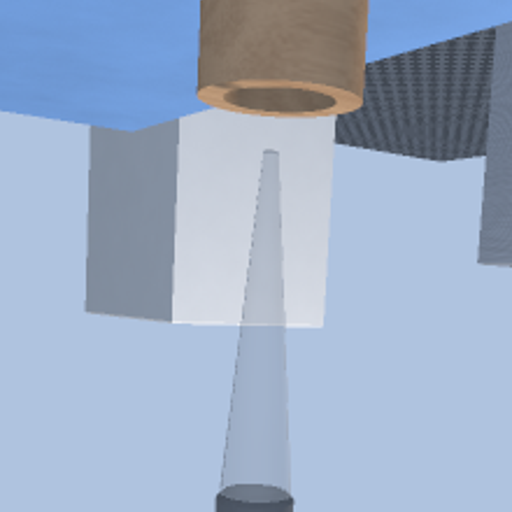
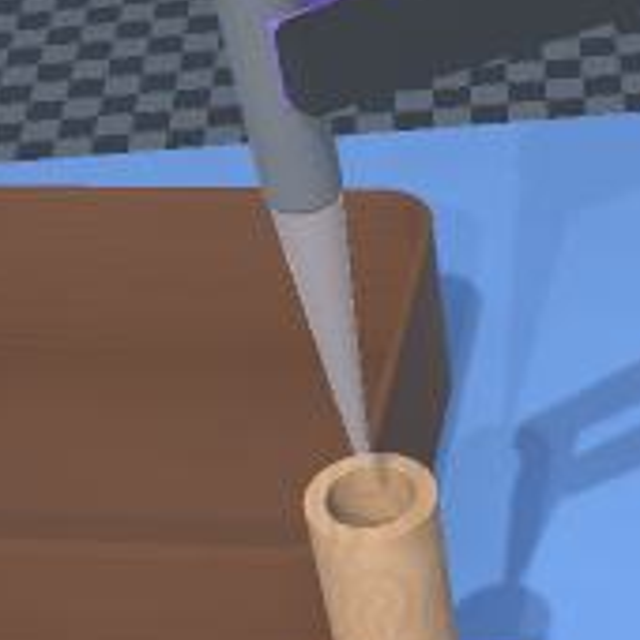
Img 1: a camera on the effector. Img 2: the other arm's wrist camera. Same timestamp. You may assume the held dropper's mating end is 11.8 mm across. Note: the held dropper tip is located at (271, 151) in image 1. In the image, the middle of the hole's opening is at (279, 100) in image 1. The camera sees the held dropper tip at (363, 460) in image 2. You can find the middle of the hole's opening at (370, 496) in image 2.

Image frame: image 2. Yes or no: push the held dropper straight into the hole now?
Yes. It's lined up and straight, so push it straight in.
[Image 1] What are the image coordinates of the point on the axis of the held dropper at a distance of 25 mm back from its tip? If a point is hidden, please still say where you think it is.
(263, 313)
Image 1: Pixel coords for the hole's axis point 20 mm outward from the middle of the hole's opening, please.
(272, 232)
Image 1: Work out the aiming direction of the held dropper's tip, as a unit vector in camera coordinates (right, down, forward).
[0.05, -0.99, -0.16]
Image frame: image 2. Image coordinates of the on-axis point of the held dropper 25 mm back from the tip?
(338, 348)
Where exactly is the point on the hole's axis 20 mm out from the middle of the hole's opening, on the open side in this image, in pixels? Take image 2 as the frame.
(355, 409)
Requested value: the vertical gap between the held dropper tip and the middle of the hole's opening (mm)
7.8
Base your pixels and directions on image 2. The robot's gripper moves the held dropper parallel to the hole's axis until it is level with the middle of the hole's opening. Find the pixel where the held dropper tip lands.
(369, 493)
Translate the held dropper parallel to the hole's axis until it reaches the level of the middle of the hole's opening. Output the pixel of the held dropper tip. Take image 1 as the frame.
(273, 99)
